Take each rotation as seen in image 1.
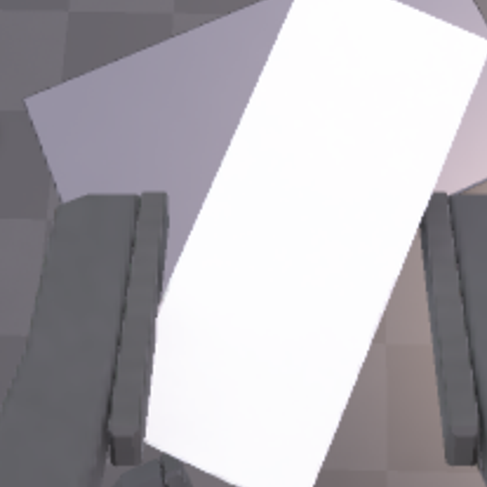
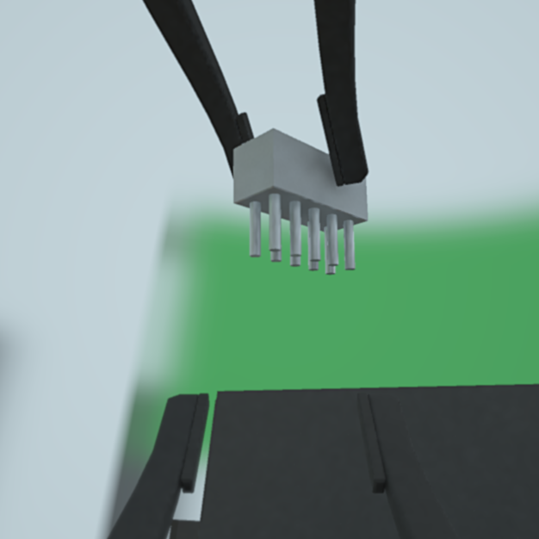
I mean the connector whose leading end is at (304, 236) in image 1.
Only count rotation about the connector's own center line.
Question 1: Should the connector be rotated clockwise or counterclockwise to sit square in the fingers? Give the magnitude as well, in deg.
24 degrees counterclockwise
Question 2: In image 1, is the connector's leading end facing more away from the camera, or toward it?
Away
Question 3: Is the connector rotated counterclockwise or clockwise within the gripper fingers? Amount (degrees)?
24 degrees clockwise
